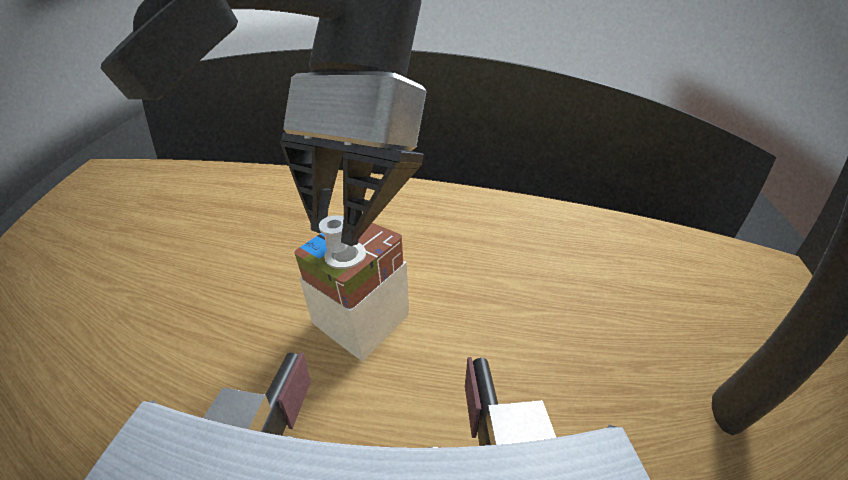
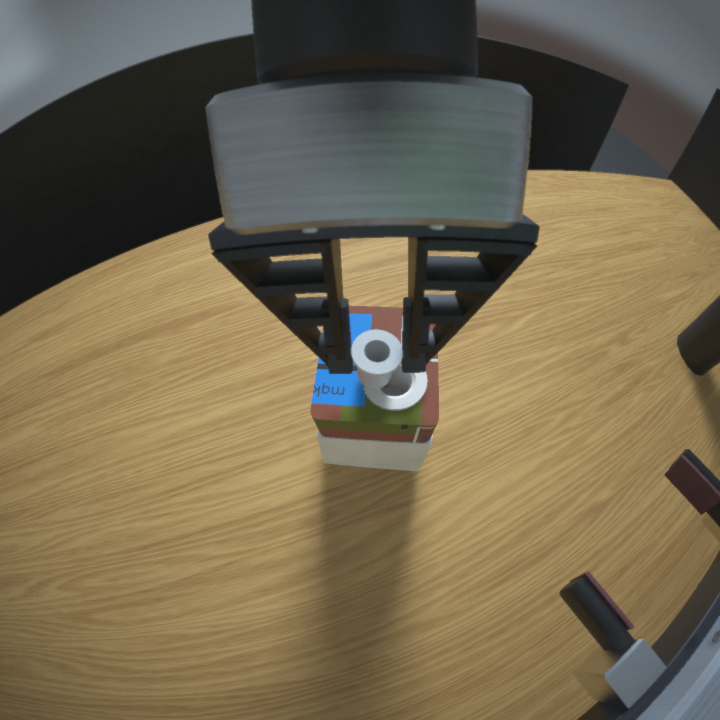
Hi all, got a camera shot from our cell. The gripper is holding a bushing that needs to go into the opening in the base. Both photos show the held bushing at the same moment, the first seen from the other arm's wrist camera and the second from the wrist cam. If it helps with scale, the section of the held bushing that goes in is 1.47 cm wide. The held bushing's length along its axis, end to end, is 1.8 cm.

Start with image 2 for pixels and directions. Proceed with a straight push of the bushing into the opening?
Not yet. Swing the bushing's tail end 4° left, pivoting on its leading end. Move the bushing 9 mm right and 2 mm towards the camera. Then slide it straight in.
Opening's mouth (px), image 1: x=344, y=253
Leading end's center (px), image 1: x=336, y=245
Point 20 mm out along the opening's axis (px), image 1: x=340, y=228
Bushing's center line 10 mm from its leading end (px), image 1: x=335, y=234
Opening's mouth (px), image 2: x=394, y=378
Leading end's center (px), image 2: x=374, y=373
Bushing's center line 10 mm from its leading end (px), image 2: x=375, y=361
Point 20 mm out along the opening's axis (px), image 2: x=396, y=355
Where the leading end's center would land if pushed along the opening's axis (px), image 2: x=374, y=375
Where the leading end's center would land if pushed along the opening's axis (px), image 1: x=337, y=247
